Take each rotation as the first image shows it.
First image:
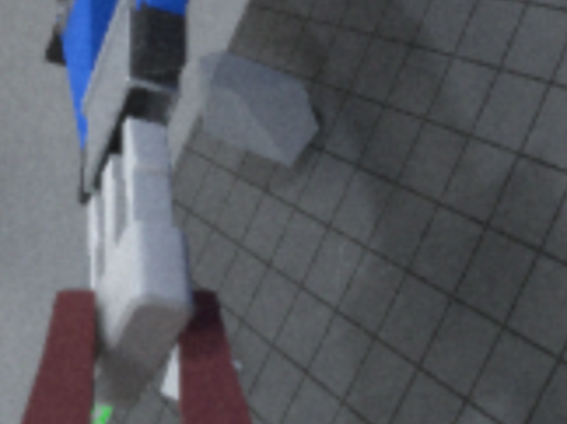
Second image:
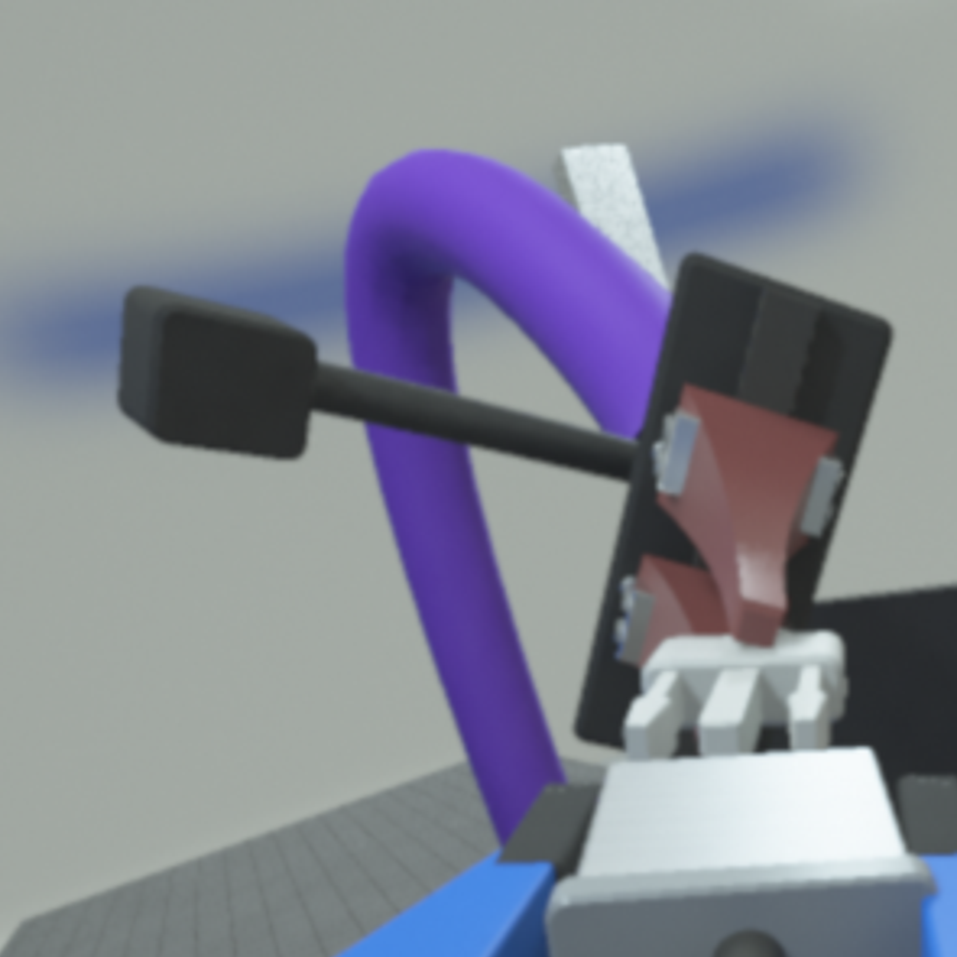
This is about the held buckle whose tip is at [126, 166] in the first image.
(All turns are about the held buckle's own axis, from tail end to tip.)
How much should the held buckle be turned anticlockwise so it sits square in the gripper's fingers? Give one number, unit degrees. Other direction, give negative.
19
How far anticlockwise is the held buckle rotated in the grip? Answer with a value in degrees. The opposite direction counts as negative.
-19
